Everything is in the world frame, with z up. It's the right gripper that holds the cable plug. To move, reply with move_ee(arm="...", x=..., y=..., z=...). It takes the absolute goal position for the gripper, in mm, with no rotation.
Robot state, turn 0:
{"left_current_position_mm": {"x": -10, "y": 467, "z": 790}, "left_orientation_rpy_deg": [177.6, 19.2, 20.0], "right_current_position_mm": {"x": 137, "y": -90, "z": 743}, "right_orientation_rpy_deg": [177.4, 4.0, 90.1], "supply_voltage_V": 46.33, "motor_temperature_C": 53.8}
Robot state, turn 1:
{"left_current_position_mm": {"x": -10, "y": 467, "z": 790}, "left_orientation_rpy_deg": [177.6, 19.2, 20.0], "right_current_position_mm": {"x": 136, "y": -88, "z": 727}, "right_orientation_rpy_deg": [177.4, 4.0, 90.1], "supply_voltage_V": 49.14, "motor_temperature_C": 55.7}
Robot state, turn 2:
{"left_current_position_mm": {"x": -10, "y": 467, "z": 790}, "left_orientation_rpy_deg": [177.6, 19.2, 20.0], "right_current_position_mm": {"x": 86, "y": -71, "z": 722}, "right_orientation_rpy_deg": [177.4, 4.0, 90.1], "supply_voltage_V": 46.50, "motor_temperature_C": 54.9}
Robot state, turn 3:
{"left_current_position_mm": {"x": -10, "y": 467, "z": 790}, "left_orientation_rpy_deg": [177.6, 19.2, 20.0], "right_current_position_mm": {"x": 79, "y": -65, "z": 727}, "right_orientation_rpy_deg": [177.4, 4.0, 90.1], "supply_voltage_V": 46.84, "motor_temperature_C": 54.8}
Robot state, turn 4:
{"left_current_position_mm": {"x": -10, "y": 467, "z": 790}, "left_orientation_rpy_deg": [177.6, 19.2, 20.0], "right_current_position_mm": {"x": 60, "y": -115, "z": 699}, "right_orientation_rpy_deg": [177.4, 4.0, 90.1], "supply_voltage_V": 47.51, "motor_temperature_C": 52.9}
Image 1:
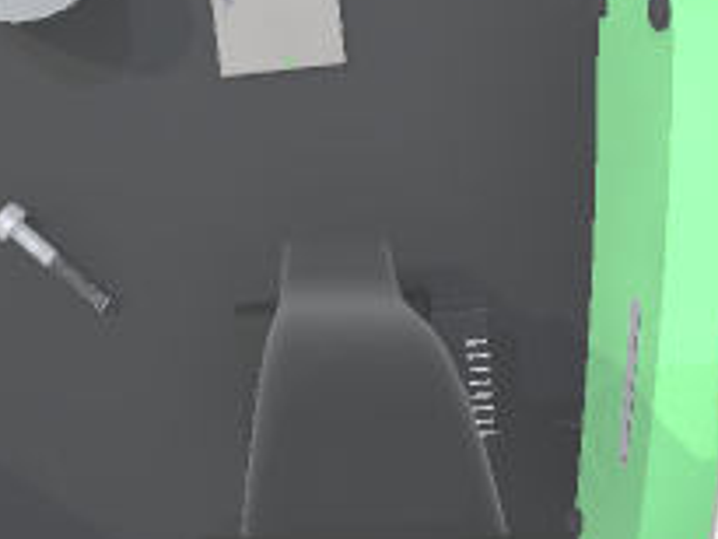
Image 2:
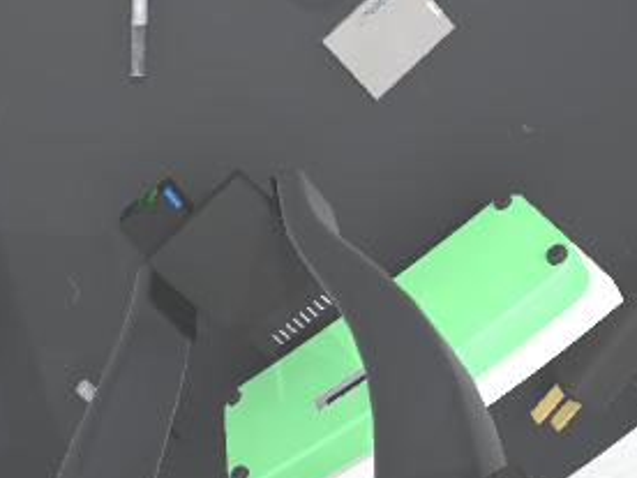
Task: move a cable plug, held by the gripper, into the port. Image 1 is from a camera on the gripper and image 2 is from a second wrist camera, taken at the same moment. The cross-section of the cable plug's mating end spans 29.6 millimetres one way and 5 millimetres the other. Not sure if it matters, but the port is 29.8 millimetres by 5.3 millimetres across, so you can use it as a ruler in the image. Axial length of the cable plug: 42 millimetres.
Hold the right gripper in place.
move_ee(arm="right", x=60, y=-115, z=699)
